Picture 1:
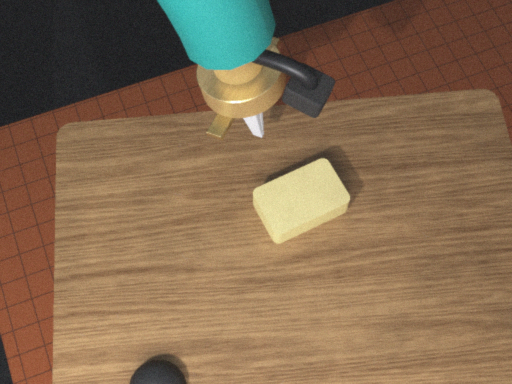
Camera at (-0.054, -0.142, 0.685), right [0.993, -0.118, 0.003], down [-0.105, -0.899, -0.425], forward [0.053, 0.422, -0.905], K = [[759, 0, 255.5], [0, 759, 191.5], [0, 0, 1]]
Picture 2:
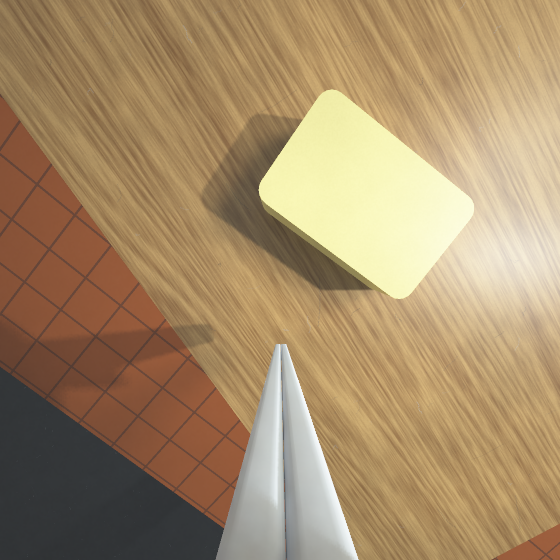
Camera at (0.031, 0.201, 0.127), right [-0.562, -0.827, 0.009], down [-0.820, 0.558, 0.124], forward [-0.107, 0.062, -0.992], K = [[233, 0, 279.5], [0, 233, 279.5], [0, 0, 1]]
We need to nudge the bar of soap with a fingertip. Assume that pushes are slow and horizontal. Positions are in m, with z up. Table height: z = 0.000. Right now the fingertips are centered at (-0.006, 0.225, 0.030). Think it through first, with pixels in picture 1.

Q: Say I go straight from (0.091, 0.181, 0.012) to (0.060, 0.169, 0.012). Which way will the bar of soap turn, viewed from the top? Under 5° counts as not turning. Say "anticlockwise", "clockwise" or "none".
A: Center of mass: (300, 200)
Path: (361, 172) to (331, 186)
The line of the push goes through the center of mass.
That leaves almost no lever to turn it.
Answer: none
